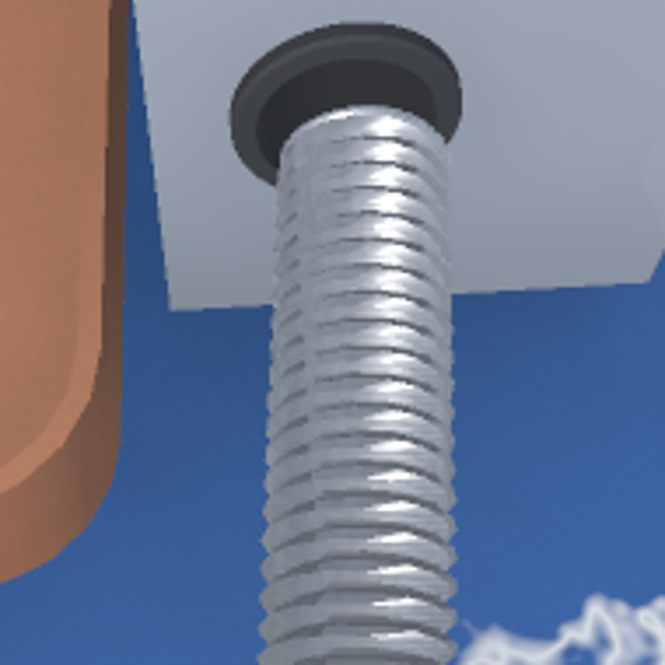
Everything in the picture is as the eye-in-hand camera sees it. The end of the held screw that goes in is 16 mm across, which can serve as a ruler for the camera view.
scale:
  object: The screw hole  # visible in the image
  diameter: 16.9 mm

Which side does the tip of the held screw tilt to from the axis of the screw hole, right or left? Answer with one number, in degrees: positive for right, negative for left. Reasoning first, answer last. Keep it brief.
Tip at (362, 159)
30 mm back along its center line: (359, 452)
If it were straight, that would be at (393, 448)
The difference has a component of 34.9 px left
At about 12.04 px/mm, that's 34.9 / 12.04 = 2.9 mm
Its tail end leans asin(2.9 / 30) = 6° that way, so its tip points right
Final answer: 6

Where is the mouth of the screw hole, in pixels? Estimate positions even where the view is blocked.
(346, 126)

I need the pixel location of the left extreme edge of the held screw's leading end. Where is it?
(285, 165)

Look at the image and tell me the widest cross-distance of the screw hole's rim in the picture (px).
183

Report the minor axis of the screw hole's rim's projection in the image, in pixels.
123

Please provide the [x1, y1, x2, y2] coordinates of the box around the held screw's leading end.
[285, 106, 442, 207]

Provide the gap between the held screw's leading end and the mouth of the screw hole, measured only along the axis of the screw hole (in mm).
3.7

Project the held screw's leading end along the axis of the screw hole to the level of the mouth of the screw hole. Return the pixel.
(359, 127)
